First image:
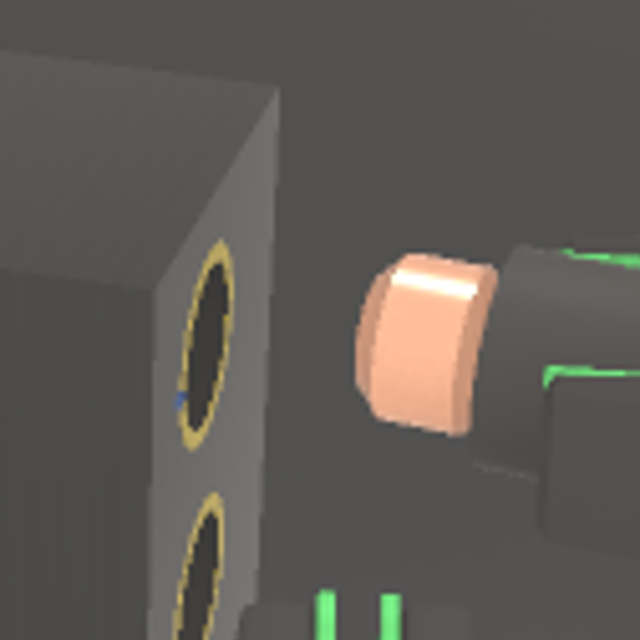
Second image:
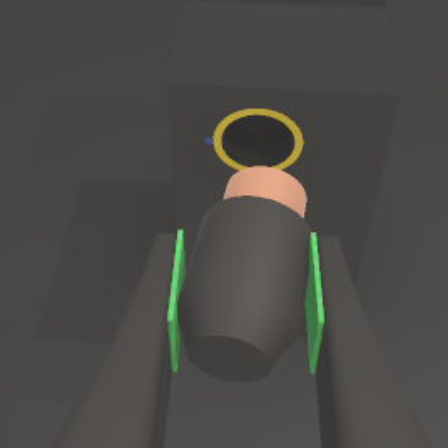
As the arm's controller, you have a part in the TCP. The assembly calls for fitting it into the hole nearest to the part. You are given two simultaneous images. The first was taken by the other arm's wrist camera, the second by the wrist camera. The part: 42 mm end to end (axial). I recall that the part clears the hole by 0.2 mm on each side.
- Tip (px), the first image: (373, 331)
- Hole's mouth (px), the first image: (207, 345)
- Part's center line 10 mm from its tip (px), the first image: (463, 349)
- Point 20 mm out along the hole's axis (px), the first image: (391, 372)
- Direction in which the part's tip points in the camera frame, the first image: [-0.95, -0.18, 0.24]
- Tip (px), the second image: (268, 186)
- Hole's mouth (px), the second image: (258, 142)
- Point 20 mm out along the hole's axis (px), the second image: (254, 203)
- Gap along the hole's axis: 17 mm
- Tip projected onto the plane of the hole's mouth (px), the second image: (270, 134)
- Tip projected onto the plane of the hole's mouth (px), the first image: (214, 308)
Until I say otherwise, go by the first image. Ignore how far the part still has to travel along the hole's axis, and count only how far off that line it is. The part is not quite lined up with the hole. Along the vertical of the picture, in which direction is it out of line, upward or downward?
Upward
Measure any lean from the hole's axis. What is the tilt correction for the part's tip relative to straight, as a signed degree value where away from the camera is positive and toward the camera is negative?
-7.2°
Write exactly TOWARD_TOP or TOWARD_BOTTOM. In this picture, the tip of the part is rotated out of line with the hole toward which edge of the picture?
TOWARD_TOP
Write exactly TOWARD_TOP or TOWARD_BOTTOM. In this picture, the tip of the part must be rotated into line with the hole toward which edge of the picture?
TOWARD_BOTTOM
